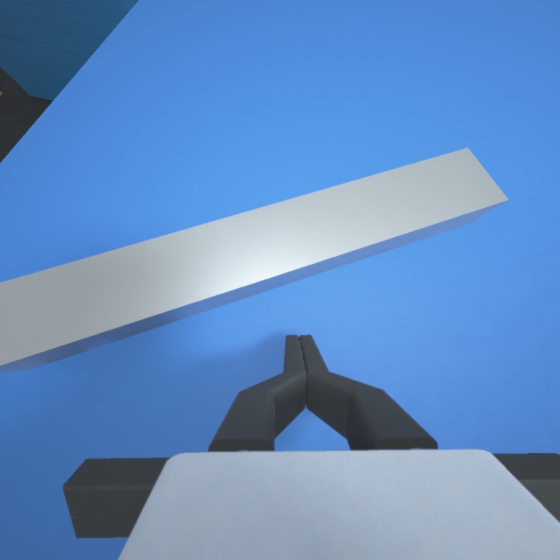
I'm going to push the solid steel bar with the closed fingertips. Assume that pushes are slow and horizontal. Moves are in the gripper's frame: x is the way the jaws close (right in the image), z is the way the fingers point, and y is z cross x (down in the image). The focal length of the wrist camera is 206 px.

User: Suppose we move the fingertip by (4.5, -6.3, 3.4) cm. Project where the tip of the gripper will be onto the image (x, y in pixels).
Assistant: (370, 222)

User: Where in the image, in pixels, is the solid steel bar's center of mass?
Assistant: (263, 251)

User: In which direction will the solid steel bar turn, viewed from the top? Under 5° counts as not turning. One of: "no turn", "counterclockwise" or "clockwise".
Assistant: counterclockwise
